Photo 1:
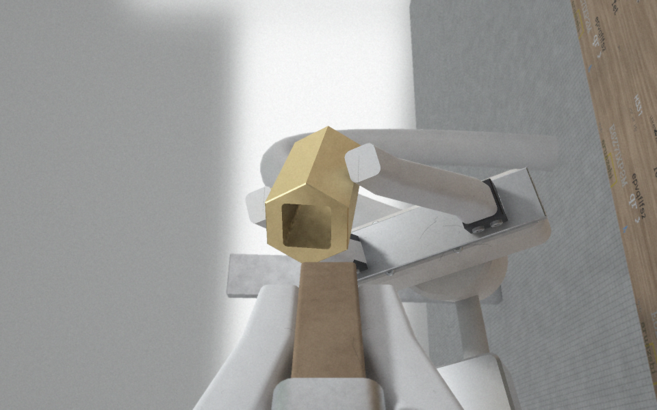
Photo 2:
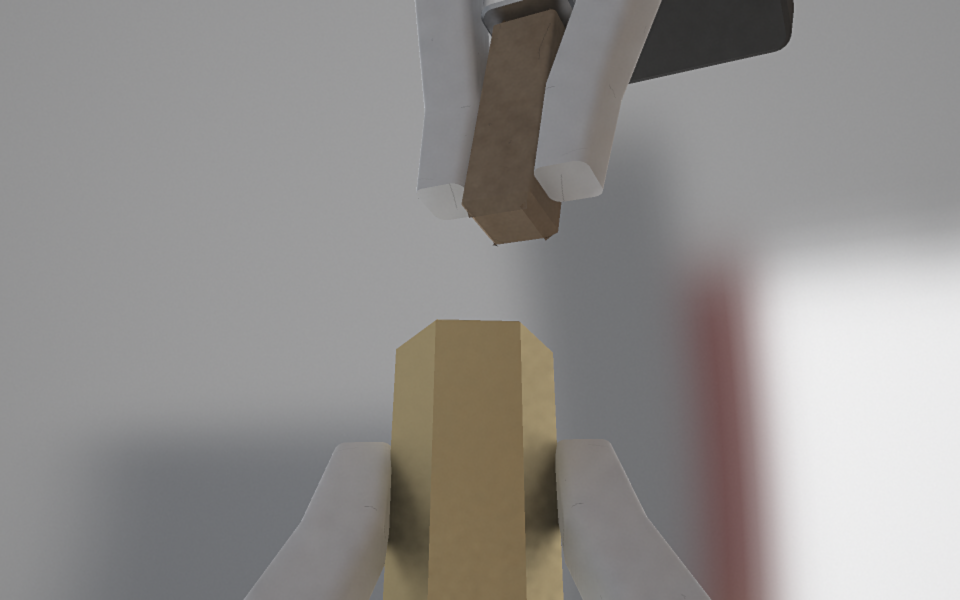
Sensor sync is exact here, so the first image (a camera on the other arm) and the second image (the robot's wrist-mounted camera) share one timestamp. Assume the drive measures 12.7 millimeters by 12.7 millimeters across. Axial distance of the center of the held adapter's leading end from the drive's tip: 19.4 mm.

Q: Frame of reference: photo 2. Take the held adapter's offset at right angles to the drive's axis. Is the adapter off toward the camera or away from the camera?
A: away from the camera

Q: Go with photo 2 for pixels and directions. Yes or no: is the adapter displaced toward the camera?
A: No

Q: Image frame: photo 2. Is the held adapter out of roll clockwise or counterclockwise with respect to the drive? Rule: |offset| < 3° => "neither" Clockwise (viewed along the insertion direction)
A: neither

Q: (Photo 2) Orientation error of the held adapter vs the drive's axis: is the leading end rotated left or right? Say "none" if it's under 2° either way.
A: left

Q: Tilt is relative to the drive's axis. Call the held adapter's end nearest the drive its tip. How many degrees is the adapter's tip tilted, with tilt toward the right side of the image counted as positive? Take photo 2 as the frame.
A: -8°
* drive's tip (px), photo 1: (328, 281)
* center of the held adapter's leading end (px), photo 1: (306, 226)
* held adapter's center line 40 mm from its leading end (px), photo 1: (326, 167)
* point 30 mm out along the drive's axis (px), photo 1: (328, 226)
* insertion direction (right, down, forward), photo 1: [0.00, 0.40, -0.91]
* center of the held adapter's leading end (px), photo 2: (474, 349)
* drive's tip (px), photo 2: (508, 227)
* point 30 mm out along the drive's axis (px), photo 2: (483, 397)
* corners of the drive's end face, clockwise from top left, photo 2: (466, 215), (524, 205), (550, 240), (494, 247)
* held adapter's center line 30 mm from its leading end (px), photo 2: (473, 537)
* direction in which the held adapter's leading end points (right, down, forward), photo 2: [0.00, -0.89, 0.46]
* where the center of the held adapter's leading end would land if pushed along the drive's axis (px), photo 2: (490, 247)
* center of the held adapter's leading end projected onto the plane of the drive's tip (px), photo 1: (303, 263)

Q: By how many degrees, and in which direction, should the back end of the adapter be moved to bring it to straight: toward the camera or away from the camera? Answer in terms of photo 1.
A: 4°, away from the camera

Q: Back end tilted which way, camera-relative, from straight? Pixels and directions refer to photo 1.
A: Toward the camera.

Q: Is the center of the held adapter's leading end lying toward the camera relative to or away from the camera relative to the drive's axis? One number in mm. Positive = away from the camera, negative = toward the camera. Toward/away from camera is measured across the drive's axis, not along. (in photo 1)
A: -4.7

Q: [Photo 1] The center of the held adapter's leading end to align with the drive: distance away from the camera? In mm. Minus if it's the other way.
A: 4.7
